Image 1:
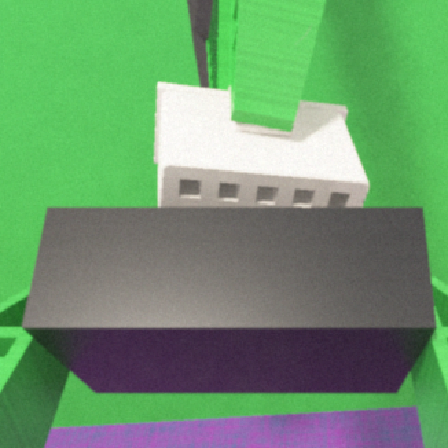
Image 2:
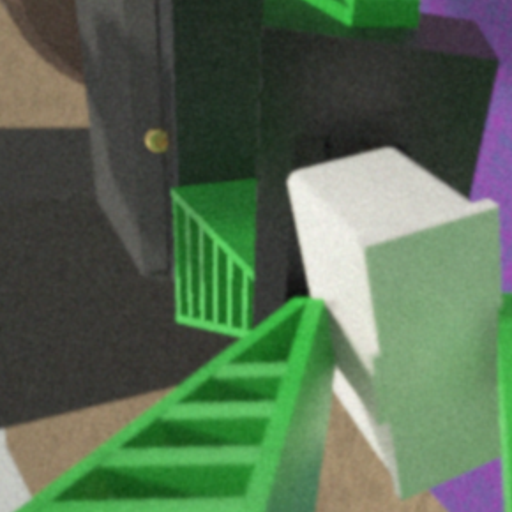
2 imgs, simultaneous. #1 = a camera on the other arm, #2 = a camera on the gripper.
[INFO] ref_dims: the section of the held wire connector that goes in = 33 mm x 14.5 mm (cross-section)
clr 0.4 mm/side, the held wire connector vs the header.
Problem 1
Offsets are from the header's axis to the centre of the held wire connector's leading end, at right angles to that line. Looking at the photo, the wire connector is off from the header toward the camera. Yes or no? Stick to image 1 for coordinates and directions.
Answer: No
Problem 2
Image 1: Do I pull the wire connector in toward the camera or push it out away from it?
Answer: Pull it in toward the camera, 2 mm.
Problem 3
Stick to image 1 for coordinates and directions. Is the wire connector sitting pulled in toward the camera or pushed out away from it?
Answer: Pushed out away from the camera, 2 mm.
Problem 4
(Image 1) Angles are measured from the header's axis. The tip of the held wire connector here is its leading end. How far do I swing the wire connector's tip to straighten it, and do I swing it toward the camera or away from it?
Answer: 19°, away from the camera
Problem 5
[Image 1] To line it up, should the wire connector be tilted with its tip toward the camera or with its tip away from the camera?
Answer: Tilt it 19° with its tip away from the camera.
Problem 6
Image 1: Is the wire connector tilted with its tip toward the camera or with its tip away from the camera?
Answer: It's tilted 19° with its tip toward the camera.
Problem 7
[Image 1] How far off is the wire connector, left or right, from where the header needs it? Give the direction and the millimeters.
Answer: 2 mm left
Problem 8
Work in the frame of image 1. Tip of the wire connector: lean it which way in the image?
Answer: Left
